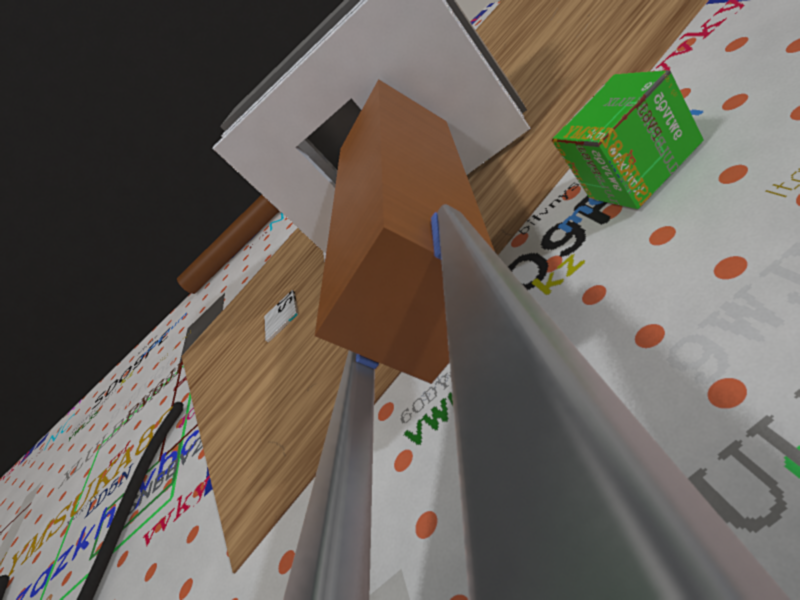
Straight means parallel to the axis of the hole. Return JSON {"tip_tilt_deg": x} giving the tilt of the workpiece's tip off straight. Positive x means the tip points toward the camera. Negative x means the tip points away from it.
{"tip_tilt_deg": -2}
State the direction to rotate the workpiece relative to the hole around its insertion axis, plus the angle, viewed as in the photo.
clockwise, 19°
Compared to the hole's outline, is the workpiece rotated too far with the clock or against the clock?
against
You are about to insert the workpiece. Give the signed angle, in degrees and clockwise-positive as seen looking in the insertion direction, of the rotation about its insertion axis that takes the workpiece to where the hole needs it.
+19°
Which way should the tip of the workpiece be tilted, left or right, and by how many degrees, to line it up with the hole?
Right, 2 degrees
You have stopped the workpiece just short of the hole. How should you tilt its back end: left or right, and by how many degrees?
Left, 2°
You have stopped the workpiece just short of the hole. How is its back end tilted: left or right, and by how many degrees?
Right, 2°
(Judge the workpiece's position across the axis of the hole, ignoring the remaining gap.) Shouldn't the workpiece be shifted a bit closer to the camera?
No
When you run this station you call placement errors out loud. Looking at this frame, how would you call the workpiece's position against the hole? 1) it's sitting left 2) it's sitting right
2
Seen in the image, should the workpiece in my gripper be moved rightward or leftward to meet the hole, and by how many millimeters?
Leftward, 19 mm
